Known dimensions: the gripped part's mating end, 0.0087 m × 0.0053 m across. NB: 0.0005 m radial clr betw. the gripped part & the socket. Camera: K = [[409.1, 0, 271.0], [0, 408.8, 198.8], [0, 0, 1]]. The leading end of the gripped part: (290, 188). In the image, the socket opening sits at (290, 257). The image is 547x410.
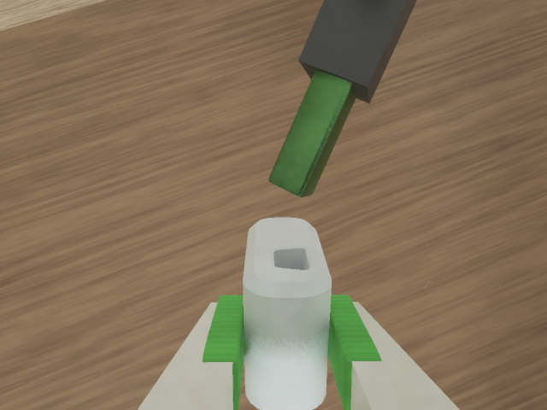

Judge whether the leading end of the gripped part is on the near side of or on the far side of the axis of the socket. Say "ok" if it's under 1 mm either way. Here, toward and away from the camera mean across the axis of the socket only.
near side

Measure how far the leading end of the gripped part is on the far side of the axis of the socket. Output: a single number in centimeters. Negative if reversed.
-1.6

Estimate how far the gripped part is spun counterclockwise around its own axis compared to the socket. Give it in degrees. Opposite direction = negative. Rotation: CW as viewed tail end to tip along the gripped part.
-19

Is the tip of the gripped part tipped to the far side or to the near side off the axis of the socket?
near side

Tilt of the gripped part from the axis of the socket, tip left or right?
left

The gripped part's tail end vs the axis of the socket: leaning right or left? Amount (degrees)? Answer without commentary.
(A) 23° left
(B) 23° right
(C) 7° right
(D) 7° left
B

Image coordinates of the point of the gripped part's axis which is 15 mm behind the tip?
(336, 84)

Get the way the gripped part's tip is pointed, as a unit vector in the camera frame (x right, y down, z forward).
[-0.40, 0.91, 0.14]

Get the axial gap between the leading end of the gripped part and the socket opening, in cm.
1.8

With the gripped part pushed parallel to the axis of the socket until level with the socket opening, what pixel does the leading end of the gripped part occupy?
(288, 304)
